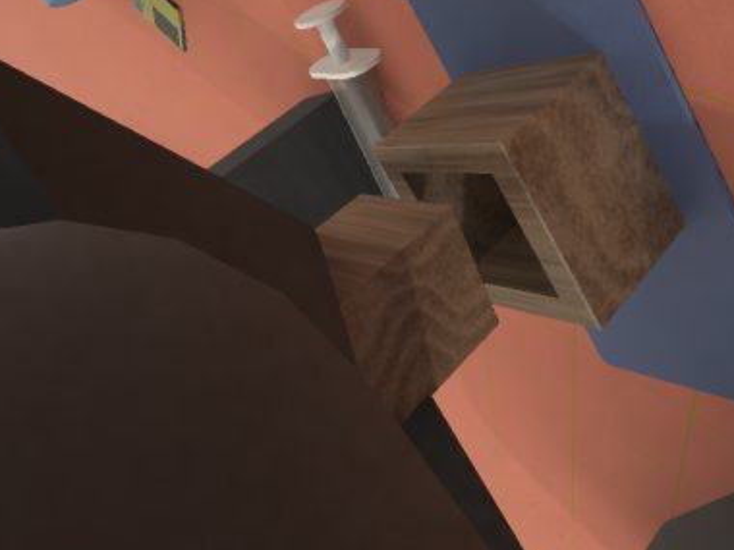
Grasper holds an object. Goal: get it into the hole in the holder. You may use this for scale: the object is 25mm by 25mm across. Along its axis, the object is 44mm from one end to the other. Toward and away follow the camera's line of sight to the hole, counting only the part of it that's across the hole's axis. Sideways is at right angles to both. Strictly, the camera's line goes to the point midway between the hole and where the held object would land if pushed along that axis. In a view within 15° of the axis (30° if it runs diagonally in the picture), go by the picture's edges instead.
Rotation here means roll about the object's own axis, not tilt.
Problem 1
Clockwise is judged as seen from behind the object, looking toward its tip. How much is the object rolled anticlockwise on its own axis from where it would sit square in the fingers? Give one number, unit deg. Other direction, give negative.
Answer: -18.2
